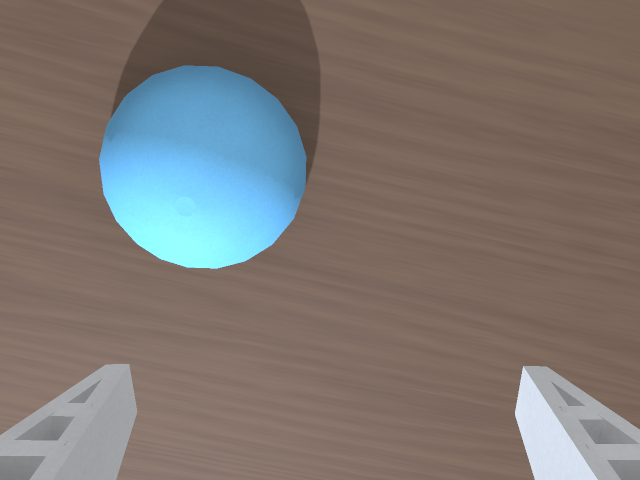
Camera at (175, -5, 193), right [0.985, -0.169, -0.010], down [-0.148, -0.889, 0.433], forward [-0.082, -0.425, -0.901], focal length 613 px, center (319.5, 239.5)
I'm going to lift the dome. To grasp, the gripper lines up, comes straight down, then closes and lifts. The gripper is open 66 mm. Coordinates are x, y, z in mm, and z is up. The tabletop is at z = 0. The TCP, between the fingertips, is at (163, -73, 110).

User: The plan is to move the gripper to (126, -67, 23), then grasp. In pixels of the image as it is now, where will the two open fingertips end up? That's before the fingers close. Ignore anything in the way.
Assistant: (90, 202) and (310, 203)

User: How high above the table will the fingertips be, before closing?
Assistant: 23 mm

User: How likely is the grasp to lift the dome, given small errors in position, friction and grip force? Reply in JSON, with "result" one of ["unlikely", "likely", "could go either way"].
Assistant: {"result": "unlikely"}

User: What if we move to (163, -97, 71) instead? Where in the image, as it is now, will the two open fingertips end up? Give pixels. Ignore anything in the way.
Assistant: (206, 362) and (477, 364)

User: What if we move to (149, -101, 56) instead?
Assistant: (170, 348) and (412, 350)
